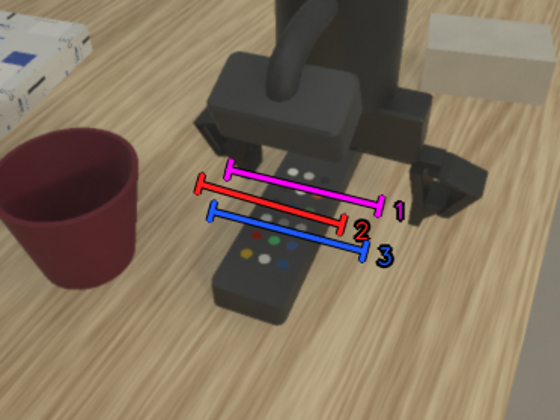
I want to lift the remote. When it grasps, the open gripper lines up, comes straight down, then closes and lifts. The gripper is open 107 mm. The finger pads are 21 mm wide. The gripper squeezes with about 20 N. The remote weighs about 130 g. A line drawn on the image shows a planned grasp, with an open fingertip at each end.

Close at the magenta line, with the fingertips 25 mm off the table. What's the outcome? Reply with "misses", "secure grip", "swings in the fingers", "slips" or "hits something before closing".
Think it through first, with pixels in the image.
Open fingertips: (229, 169) and (379, 206)
Way in: clear.
Between the pads: nothing. They close 6 mm short of it.
Answer: misses
